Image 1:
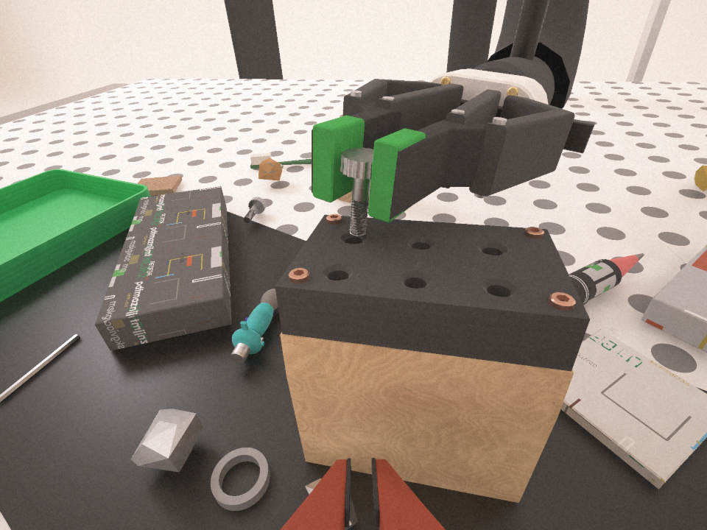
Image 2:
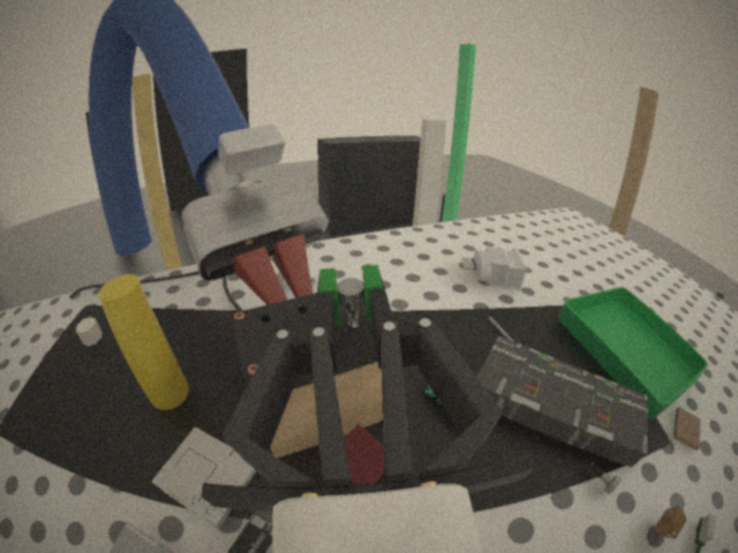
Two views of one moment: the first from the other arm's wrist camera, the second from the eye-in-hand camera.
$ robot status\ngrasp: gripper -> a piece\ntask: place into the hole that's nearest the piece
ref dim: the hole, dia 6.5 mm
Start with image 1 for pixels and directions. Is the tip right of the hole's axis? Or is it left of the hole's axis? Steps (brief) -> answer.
Tip at (357, 232), hole at (354, 237)
Gap along the axis ≈ 1.3 mm
Pushed straight in, it lands at (357, 236)
Its miss has a component of 3.8 px right
Scale that way ≈ 2.82 px/mm
Offset = 3.8 / 2.82 = 1.3 mm
=> right

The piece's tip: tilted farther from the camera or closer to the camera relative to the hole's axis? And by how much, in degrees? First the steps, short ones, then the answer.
If it were straight, the piece would be seen about 64° from end-on
It's seen about 61° from end-on
Its back end leans 64 - 61 = 3° closer to the camera, so its tip points farther from the camera
=> 3° farther

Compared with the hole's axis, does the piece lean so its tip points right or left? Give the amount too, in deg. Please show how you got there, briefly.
Tip at (357, 232)
20 mm back along its center line: (361, 179)
If it were straight, that would be at (356, 177)
The difference has a component of 5.2 px right
At about 3.06 px/mm, that's 5.2 / 3.06 = 1.7 mm
Its back end leans asin(1.7 / 20) = 5° that way, so its tip points left
=> 5° left
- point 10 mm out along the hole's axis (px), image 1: (353, 211)
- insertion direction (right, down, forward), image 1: [0.02, 0.86, 0.51]
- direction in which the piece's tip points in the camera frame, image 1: [-0.06, 0.83, 0.56]
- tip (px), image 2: (353, 324)
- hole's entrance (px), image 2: (353, 323)
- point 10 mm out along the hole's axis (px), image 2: (354, 310)
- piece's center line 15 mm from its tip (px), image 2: (352, 304)
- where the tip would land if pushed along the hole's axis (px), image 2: (353, 325)

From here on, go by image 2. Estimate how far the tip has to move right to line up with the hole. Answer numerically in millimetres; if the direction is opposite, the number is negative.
0.2
